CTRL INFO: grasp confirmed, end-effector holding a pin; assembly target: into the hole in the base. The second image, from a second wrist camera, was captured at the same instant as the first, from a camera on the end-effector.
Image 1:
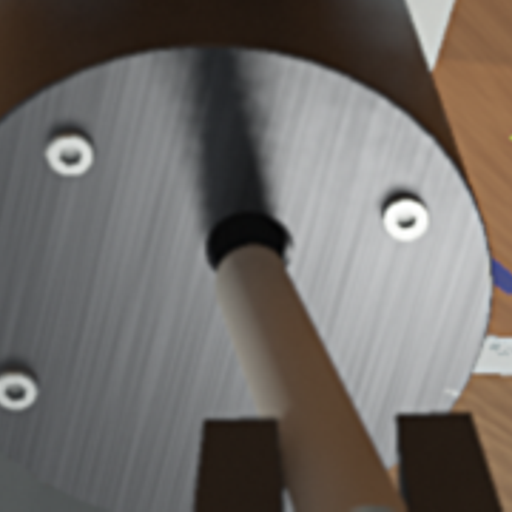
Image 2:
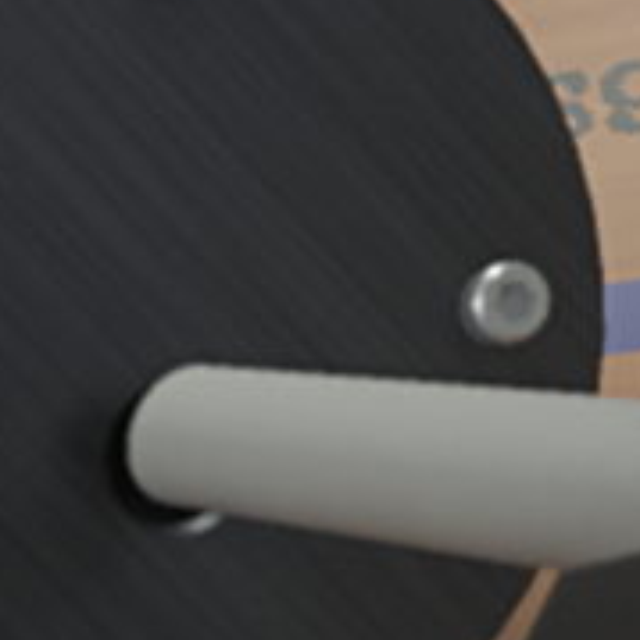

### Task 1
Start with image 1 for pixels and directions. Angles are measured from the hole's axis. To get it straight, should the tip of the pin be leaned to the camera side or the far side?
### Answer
Lean it 16° to the camera side.
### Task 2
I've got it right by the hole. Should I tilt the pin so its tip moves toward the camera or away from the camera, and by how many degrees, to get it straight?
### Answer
Tip toward the camera, 16°
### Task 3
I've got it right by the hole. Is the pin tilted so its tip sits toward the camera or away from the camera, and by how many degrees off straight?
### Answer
Tip away from the camera, 16°
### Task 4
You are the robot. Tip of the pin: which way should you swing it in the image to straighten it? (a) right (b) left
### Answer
a
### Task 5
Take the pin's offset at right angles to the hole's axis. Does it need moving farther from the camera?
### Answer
No.
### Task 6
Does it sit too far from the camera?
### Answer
Yes.
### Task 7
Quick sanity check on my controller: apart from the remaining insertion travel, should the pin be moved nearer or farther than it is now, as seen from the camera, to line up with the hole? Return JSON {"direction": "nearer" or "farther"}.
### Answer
{"direction": "nearer"}
